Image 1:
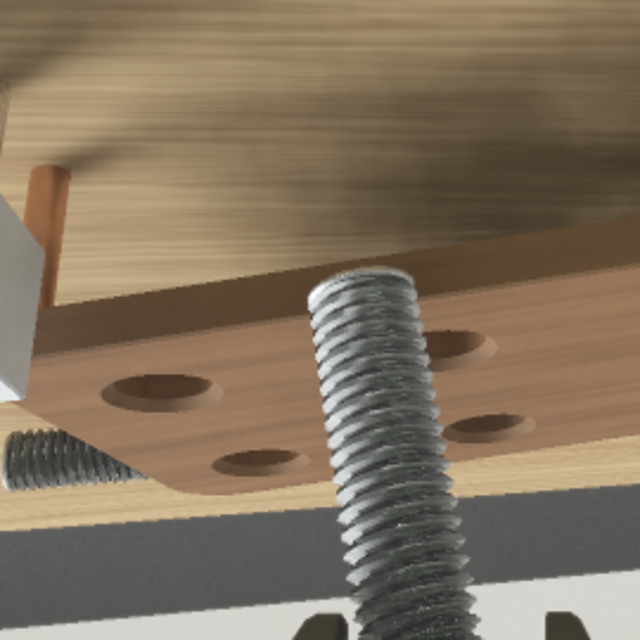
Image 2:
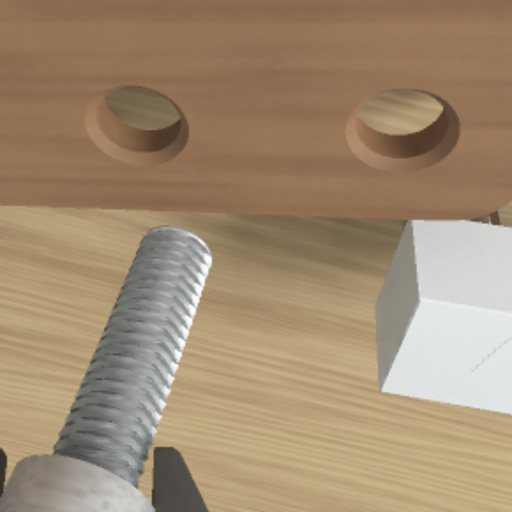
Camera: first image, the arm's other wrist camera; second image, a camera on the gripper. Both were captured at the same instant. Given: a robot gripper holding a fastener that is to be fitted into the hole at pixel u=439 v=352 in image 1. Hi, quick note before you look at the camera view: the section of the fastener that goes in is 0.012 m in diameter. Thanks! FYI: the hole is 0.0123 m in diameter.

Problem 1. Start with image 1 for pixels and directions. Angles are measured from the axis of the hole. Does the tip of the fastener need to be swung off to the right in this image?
Yes.
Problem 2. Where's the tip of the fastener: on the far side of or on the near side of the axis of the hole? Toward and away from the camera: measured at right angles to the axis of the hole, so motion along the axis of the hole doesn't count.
near side
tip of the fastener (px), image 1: (361, 288)
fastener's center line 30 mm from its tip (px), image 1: (408, 566)
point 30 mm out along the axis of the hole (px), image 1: (453, 596)
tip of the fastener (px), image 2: (177, 249)
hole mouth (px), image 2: (136, 127)
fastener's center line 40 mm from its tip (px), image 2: (86, 490)
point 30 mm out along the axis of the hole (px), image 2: (88, 297)
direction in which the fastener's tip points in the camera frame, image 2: [0.27, -0.60, 0.75]
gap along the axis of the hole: 0.9 mm
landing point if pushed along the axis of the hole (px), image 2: (178, 245)
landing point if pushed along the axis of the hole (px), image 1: (361, 281)
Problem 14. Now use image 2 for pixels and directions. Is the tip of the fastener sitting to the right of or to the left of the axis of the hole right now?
right
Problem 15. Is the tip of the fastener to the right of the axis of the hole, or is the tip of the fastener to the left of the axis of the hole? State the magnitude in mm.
right, 10.1 mm
